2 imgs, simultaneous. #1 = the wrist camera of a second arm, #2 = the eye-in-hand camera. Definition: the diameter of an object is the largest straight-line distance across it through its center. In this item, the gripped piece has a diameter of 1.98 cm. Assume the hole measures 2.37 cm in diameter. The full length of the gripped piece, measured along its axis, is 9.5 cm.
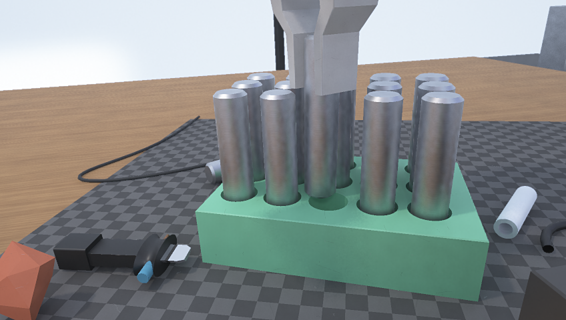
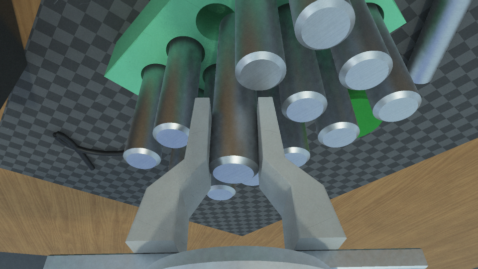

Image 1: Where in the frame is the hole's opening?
[328, 200]

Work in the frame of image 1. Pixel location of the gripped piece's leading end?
[320, 192]

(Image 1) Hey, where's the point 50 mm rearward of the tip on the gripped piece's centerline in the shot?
[321, 115]

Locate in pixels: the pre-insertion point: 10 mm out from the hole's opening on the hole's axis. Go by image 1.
[328, 185]

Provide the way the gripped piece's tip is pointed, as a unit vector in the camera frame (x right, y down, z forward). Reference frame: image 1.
[0.02, 0.92, 0.38]

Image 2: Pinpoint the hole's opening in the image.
[216, 23]

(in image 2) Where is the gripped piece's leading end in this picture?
[237, 26]

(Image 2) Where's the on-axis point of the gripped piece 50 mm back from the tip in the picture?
[235, 90]

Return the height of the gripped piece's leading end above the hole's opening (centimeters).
0.0 cm

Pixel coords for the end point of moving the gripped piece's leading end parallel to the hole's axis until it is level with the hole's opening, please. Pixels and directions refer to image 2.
[237, 26]

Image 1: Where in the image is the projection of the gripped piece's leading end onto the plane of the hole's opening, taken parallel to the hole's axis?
[320, 193]

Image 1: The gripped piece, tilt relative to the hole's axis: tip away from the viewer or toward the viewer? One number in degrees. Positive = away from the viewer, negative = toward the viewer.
0

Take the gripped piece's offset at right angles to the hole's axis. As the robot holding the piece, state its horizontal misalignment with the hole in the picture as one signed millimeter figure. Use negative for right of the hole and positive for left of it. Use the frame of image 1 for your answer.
+5 mm

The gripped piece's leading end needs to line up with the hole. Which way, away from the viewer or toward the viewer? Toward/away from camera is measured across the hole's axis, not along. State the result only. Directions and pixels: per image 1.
toward

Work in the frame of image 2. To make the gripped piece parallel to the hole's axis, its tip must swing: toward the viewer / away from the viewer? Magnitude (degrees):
away, 1°

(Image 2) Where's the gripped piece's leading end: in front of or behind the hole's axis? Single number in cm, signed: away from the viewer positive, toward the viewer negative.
0.1

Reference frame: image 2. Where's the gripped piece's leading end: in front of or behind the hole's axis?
behind
